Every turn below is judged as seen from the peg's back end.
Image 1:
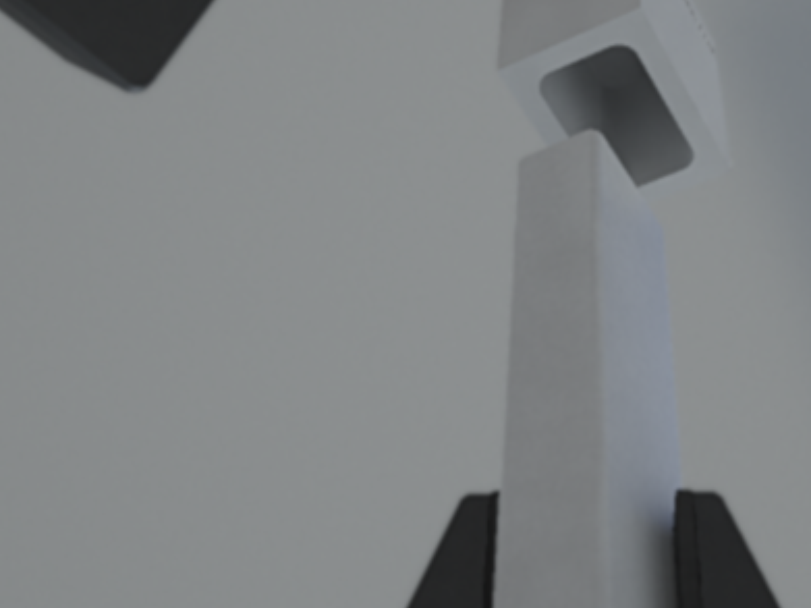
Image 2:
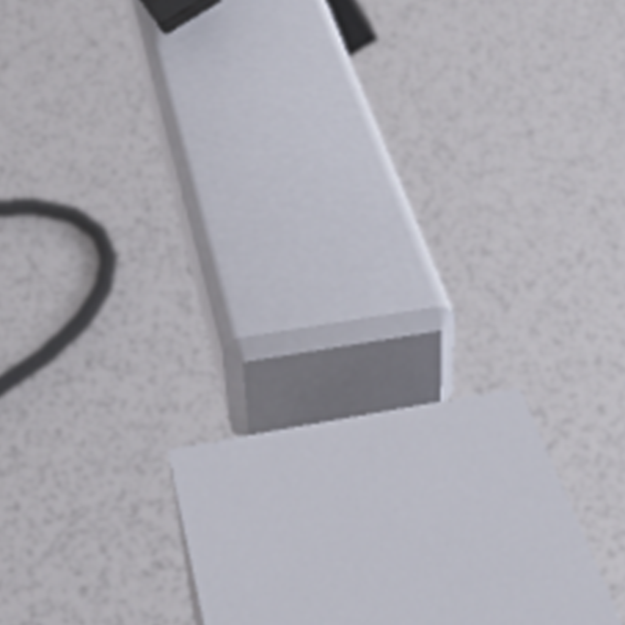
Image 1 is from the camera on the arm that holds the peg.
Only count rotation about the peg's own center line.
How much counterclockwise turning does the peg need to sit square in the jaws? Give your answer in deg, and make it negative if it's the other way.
-27
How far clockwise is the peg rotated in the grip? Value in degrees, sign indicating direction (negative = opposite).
-27
